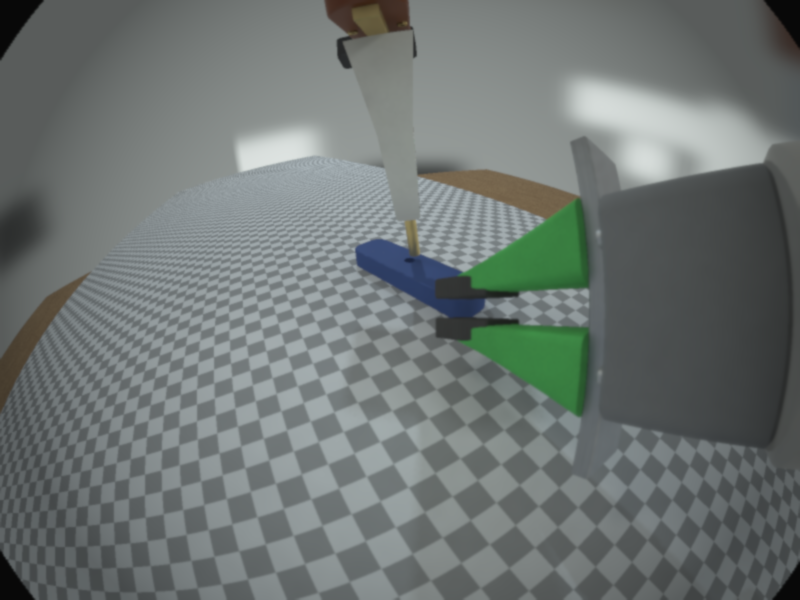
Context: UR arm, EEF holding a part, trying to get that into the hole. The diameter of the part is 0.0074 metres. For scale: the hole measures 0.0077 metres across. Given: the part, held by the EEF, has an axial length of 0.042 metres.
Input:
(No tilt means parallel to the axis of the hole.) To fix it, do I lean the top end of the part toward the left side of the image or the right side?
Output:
Right side
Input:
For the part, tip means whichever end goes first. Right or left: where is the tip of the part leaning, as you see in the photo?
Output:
right
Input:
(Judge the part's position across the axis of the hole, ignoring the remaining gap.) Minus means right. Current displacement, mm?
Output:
-3.4 mm
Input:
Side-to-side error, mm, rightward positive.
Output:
3.4 mm
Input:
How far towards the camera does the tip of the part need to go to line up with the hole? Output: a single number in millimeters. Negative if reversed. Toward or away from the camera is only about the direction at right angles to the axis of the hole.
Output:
1.7
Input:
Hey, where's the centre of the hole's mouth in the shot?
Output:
[409, 260]
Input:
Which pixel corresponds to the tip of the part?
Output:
[414, 253]
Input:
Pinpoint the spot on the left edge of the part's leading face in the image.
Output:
[409, 254]
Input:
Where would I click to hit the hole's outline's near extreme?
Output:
[409, 262]
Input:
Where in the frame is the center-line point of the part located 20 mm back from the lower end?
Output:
[411, 227]
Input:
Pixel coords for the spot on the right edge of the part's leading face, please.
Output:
[420, 253]
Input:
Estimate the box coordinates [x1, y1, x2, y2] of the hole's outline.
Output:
[404, 257, 415, 262]
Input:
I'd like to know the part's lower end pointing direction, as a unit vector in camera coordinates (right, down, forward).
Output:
[0.14, 0.75, 0.64]
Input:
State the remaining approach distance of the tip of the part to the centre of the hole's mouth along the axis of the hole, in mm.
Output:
3.8 mm
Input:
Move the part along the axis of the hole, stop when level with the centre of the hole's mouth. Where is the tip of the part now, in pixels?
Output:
[414, 258]
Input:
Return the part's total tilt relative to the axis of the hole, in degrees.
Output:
8 degrees
